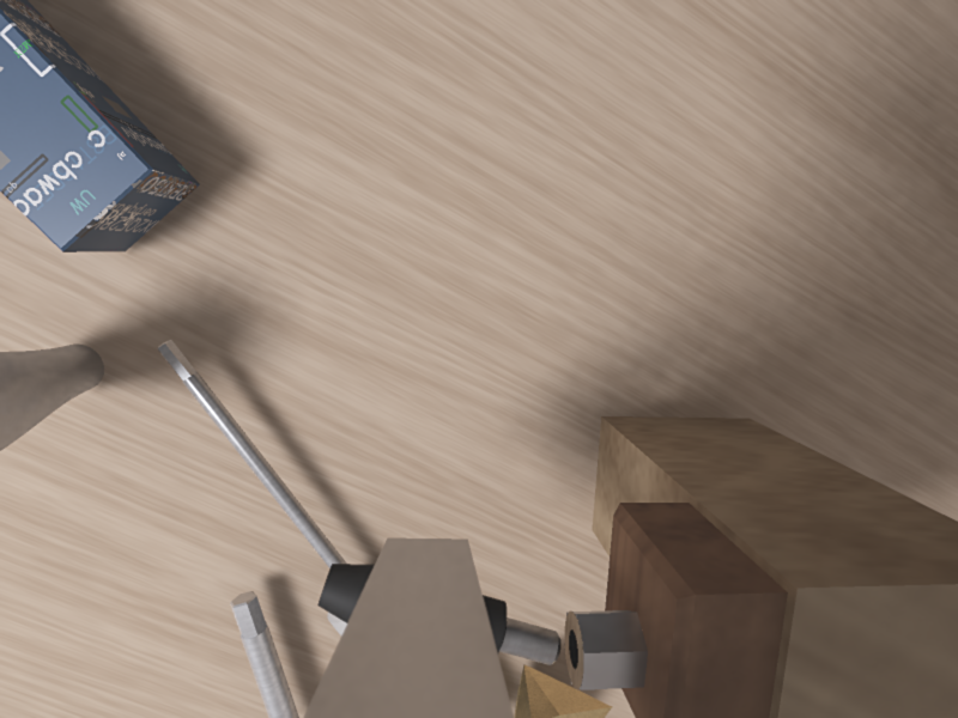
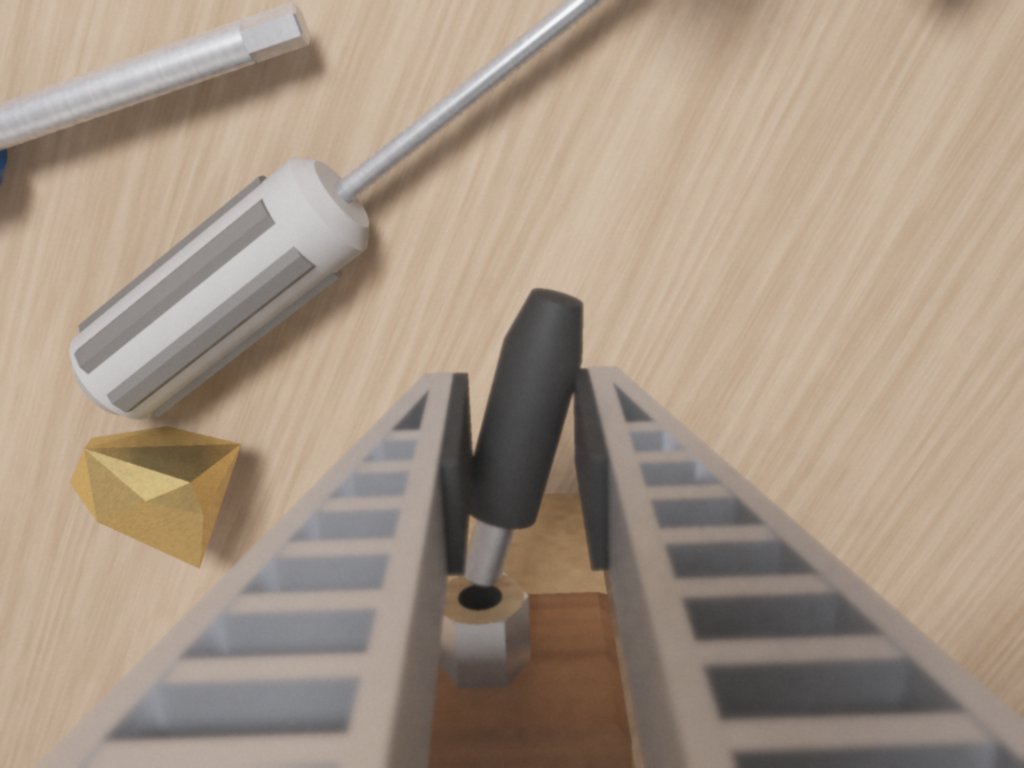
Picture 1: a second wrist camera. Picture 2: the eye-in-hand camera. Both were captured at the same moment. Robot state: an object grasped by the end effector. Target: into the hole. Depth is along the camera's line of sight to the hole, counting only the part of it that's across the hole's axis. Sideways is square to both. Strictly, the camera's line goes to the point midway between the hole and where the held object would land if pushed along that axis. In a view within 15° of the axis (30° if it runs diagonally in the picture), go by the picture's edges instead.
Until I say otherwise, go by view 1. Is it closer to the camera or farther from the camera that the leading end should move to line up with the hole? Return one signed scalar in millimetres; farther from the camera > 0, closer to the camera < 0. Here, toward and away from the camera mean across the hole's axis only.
0
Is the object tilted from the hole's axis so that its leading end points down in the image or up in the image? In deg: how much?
down, 15 degrees
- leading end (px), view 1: (556, 649)
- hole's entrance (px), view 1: (573, 649)
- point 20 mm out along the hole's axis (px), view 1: (458, 653)
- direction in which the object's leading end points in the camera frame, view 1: [0.94, 0.31, 0.11]
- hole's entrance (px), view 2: (480, 597)
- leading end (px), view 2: (479, 579)
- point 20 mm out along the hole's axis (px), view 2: (472, 469)
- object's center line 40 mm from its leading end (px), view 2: (555, 305)
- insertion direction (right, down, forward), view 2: [0.04, 0.92, 0.39]
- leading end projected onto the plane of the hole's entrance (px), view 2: (480, 597)
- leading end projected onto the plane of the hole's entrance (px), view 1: (573, 648)
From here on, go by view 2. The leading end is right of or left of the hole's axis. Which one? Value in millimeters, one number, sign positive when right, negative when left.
0
